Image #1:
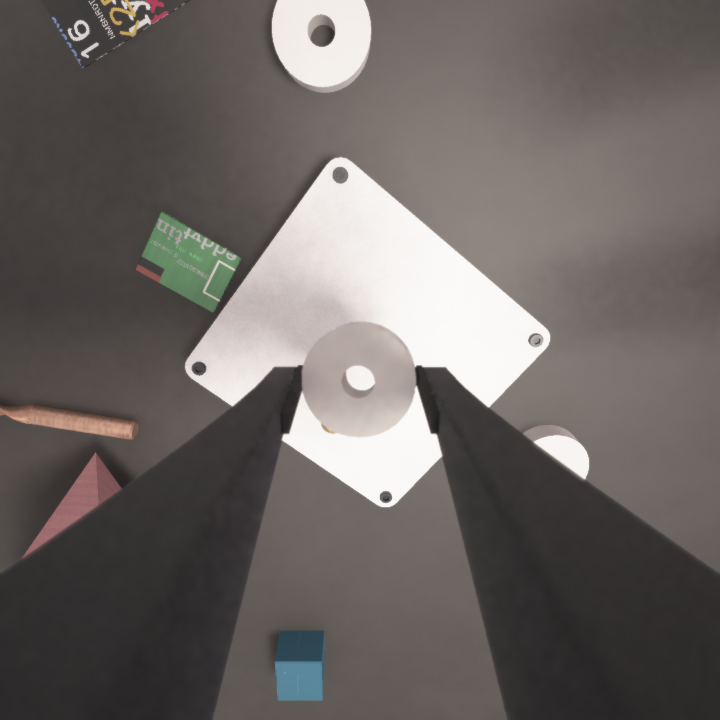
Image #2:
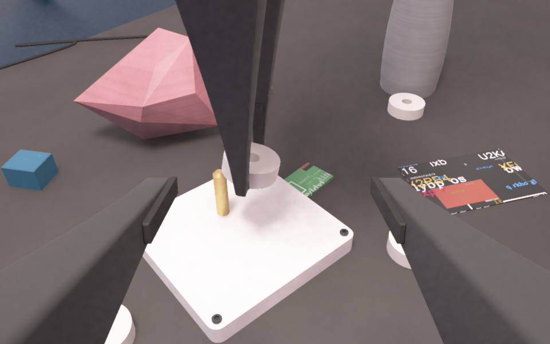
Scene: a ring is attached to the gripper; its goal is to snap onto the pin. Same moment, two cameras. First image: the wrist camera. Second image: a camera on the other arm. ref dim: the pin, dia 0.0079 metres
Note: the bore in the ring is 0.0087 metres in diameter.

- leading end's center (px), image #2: [249, 172]
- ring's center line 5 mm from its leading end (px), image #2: [250, 164]
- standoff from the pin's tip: 0.010 m
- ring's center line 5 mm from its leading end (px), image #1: [359, 378]
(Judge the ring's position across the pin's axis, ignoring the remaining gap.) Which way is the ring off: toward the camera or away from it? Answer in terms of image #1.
Toward the camera, 21 mm.
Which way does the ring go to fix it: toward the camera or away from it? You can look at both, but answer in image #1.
Away from the camera, 21 mm.
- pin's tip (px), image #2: [219, 171]
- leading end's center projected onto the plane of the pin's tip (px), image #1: [361, 363]
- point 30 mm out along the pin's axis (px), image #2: [214, 127]
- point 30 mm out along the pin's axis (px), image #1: [326, 478]
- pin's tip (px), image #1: [332, 425]
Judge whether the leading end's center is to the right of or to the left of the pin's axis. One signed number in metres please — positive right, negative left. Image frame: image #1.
0.008
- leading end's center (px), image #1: [361, 375]
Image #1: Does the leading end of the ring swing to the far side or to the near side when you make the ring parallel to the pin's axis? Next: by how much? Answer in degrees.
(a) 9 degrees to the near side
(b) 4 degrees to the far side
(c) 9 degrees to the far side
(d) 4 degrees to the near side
a
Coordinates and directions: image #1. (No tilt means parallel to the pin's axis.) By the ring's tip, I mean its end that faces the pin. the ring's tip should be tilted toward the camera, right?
yes
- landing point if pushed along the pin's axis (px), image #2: [250, 185]
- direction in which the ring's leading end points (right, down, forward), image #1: [0.11, -0.16, 0.98]
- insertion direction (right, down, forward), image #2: [0.01, 0.78, 0.62]
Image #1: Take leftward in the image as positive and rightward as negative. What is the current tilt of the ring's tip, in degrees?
-7°
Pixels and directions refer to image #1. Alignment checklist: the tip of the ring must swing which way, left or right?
left
